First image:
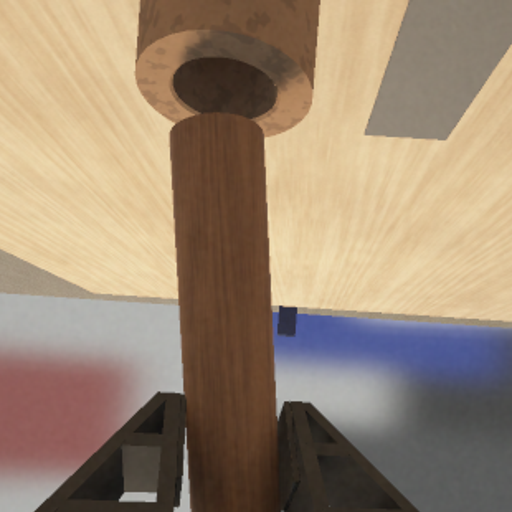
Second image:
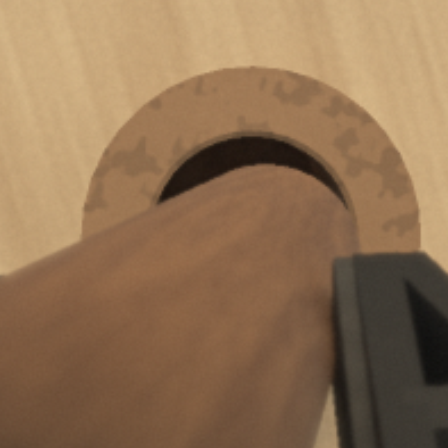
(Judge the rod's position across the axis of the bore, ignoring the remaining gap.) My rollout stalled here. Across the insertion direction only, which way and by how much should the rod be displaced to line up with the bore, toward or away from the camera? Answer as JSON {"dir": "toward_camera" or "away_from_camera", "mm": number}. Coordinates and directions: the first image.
{"dir": "away_from_camera", "mm": 1.1}

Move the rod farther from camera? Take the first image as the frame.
Yes

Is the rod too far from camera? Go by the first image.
No

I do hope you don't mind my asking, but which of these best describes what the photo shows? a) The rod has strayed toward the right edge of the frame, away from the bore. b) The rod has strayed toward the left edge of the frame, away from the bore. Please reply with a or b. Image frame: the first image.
b

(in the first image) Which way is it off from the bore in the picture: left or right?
Left

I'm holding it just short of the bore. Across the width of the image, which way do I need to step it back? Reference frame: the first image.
To the right.

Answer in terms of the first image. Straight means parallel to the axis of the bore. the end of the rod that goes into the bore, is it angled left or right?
left

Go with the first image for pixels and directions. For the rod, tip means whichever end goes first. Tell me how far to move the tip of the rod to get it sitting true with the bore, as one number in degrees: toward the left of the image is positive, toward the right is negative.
-7°

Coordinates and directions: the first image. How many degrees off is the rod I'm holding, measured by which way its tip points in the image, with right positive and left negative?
-7°
